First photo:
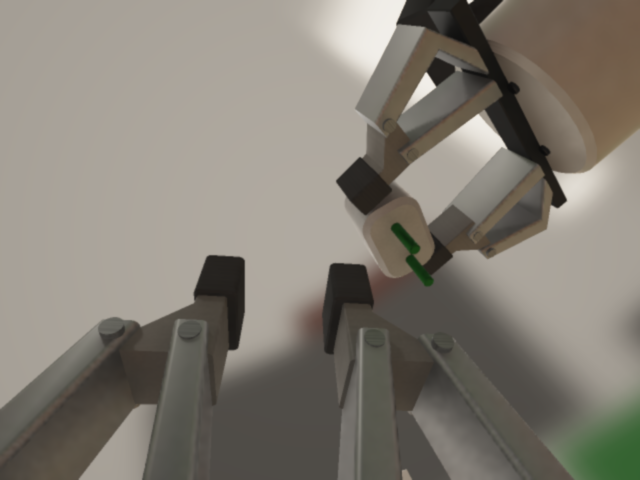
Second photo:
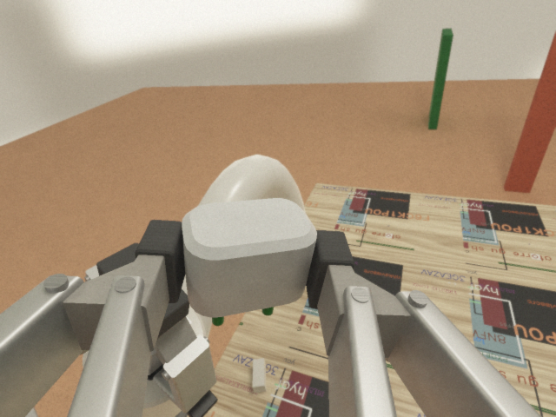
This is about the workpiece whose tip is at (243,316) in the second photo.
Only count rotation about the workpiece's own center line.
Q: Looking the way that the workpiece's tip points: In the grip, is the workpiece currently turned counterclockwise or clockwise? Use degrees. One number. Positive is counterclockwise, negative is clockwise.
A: 16
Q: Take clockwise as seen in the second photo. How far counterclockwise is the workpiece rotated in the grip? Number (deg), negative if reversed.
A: 16
